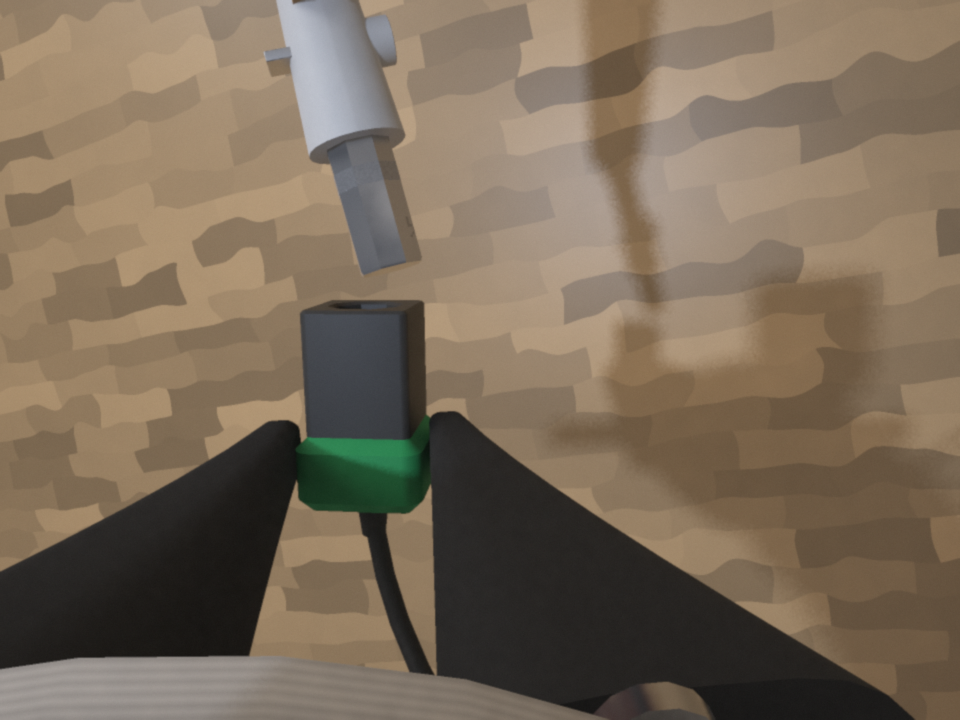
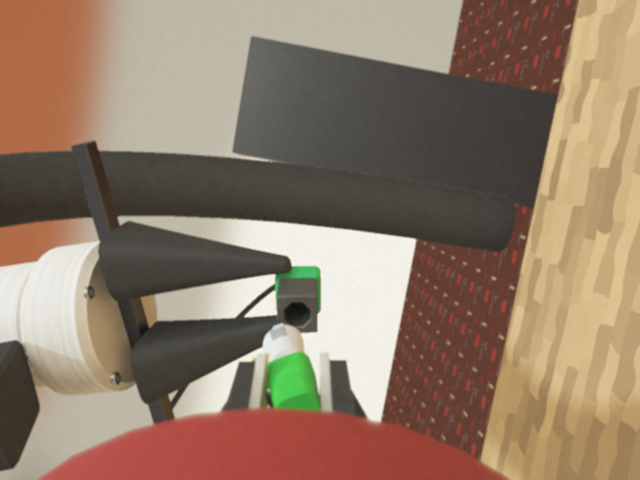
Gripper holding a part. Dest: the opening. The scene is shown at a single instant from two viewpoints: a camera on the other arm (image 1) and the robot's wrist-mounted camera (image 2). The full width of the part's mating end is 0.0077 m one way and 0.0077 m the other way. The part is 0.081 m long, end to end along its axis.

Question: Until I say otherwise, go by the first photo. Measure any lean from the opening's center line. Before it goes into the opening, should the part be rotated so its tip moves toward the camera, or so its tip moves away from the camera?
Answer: It should be rotated so its tip moves away from the camera.
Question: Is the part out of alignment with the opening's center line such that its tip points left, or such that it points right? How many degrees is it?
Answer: right, 14°
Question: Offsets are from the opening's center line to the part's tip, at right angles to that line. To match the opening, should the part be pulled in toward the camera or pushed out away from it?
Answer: Pushed out
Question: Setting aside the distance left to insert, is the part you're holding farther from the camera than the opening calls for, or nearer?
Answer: Nearer
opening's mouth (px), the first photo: (365, 305)
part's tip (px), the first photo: (392, 269)
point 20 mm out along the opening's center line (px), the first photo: (359, 150)
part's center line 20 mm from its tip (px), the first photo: (348, 111)
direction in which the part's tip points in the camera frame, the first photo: [0.26, 0.96, 0.07]
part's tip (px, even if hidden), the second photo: (281, 335)
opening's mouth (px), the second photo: (297, 315)
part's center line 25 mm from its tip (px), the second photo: (285, 352)
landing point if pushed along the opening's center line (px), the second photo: (282, 328)
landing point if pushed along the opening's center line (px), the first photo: (393, 309)
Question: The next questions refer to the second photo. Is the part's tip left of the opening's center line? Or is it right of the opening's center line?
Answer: left
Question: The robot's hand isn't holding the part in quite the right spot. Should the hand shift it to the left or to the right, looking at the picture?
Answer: It should shift it to the right.
